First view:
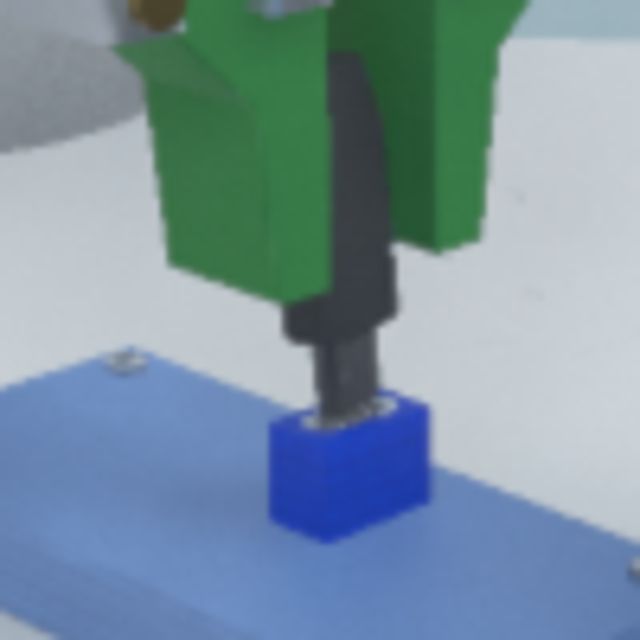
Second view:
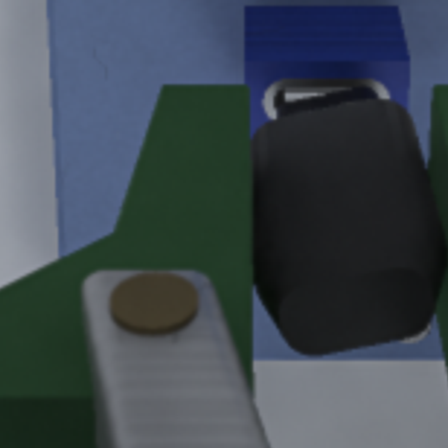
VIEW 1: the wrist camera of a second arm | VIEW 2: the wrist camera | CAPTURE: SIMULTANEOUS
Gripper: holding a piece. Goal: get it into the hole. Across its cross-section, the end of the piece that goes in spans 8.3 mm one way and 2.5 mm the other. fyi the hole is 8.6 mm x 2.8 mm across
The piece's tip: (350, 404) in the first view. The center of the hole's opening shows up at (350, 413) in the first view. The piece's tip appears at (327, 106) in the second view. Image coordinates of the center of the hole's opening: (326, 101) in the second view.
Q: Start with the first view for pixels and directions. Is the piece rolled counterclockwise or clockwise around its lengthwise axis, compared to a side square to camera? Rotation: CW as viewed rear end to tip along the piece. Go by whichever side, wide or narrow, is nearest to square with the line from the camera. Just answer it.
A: clockwise

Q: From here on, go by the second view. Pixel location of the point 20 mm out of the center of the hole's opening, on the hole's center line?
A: (343, 253)

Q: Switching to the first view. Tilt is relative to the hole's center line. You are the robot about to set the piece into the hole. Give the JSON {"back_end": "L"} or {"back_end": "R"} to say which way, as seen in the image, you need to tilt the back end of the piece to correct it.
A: {"back_end": "R"}

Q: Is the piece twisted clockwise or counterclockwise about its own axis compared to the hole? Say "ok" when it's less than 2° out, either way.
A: counterclockwise

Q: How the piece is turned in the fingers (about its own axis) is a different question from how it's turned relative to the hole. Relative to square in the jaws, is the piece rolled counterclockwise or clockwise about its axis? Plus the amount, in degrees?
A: counterclockwise, 12°

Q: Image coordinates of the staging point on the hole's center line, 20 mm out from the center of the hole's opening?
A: (348, 196)

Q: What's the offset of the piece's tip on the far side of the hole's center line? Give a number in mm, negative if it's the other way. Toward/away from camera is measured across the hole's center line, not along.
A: 0

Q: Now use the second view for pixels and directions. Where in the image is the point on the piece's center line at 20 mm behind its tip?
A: (344, 228)

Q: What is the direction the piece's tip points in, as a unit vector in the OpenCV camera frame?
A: [0.00, -0.23, 0.97]

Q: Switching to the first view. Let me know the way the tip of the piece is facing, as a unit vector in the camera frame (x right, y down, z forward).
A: [0.06, 0.93, 0.36]

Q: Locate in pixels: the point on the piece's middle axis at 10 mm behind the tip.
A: (339, 295)

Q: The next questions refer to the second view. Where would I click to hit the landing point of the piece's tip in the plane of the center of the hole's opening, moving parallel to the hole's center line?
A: (326, 101)

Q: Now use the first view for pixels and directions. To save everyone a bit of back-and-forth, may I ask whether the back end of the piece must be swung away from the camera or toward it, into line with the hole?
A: Toward

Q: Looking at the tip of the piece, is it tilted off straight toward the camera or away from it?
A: Toward

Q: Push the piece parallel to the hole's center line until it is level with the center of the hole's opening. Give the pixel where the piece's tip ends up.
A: (350, 413)
